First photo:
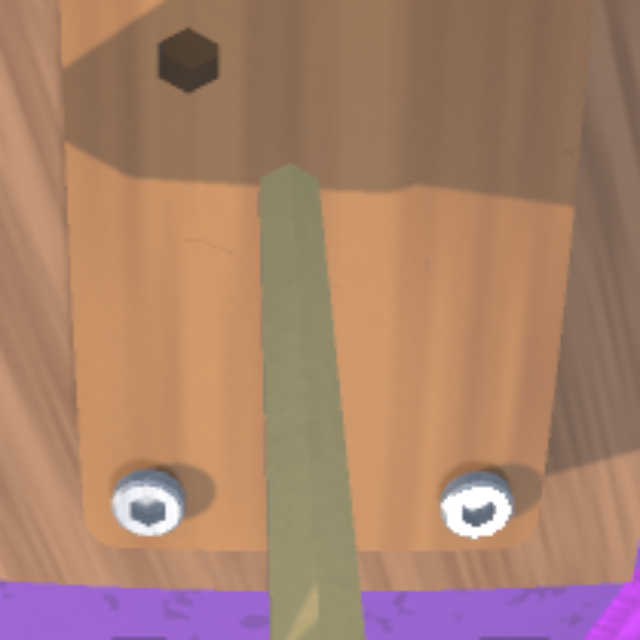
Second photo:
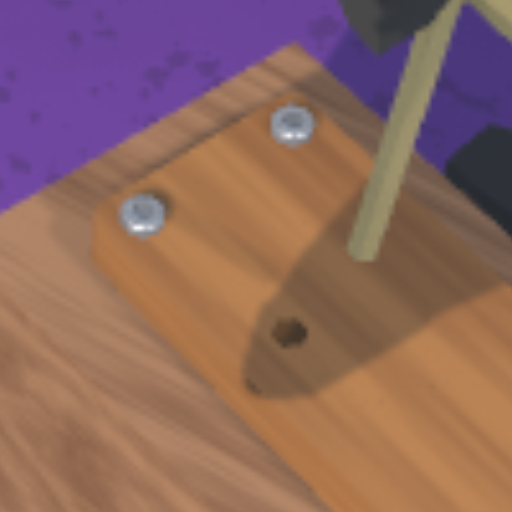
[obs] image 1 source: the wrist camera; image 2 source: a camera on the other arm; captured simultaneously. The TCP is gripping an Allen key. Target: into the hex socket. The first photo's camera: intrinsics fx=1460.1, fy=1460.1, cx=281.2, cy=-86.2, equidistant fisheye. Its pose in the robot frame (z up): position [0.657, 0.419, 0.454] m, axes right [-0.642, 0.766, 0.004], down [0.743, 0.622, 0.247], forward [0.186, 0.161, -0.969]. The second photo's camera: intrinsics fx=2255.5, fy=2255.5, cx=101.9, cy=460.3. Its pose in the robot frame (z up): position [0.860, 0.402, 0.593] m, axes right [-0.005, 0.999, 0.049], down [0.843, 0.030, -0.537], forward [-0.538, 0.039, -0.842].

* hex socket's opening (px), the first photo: (188, 60)
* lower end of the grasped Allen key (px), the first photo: (288, 191)
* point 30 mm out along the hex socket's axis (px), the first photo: (155, 258)
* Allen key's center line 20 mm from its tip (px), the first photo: (300, 377)
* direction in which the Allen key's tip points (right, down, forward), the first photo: [-0.02, -0.30, 0.95]
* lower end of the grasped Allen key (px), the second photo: (362, 251)
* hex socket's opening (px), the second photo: (289, 332)
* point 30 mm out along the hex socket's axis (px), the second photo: (319, 185)
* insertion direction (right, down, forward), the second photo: [-0.05, 0.54, 0.84]
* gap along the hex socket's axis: 15.0 mm
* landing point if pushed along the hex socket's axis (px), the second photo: (345, 321)
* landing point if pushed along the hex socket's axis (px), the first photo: (286, 102)
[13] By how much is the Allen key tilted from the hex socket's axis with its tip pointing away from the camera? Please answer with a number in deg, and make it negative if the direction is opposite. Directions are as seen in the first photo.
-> -3
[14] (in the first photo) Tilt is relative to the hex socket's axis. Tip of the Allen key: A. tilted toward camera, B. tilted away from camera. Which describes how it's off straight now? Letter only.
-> A
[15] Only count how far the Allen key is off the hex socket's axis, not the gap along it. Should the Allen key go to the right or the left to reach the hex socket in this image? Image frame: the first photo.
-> The left
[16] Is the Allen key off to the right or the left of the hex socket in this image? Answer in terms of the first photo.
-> The right
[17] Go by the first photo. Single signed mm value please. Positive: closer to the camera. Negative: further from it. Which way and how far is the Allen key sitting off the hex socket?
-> -2.6
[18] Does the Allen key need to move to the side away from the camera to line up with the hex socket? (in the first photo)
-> No
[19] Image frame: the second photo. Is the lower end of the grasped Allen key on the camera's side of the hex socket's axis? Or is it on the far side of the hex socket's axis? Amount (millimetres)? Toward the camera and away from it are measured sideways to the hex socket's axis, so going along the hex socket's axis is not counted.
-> 3.7 mm to the far side
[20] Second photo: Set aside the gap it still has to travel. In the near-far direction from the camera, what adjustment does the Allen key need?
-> Move it nearer the camera.
